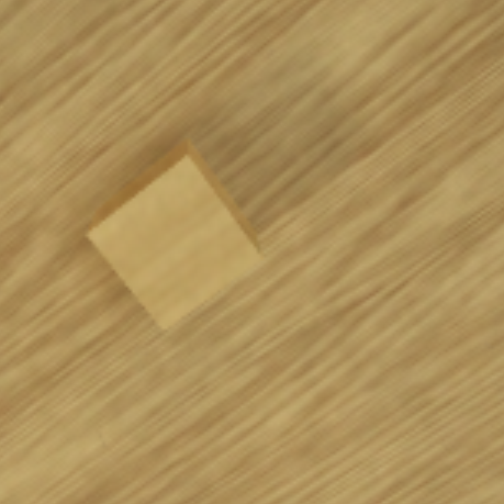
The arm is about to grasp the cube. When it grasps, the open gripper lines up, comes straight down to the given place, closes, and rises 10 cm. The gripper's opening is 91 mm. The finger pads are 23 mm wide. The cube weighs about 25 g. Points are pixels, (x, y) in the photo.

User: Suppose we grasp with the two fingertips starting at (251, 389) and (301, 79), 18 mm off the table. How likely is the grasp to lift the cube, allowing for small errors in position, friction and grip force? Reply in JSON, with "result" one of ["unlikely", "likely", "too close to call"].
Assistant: {"result": "unlikely"}
